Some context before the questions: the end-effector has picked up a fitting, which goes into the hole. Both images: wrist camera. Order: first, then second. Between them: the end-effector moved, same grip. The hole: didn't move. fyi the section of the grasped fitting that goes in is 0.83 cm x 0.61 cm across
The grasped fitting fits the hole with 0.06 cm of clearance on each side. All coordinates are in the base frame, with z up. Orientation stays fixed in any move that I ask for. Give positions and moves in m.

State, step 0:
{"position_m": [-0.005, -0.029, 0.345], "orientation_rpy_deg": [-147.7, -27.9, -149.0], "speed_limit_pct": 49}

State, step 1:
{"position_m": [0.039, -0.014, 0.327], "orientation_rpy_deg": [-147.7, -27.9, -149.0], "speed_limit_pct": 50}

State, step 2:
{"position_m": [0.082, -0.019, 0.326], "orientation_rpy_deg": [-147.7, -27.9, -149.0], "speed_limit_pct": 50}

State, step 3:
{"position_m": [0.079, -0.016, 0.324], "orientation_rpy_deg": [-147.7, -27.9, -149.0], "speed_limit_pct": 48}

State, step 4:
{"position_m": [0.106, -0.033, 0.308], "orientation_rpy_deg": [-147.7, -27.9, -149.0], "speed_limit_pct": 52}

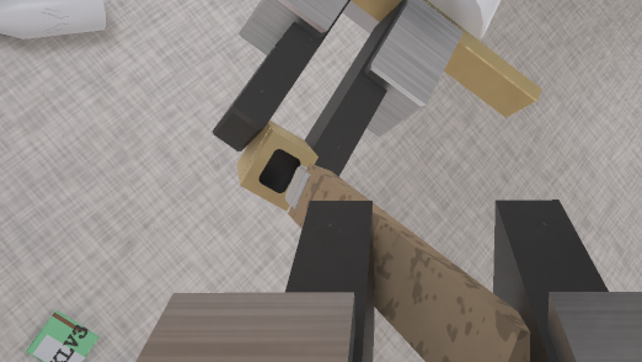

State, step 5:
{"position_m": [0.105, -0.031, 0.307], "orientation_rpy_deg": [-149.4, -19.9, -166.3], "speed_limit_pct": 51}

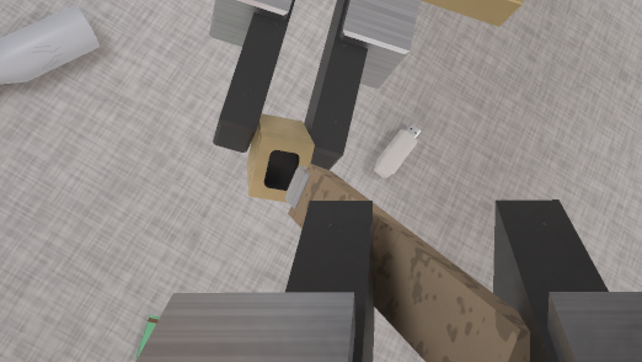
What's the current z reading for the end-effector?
0.307 m
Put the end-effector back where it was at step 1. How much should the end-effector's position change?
[-0.066, 0.017, 0.020]
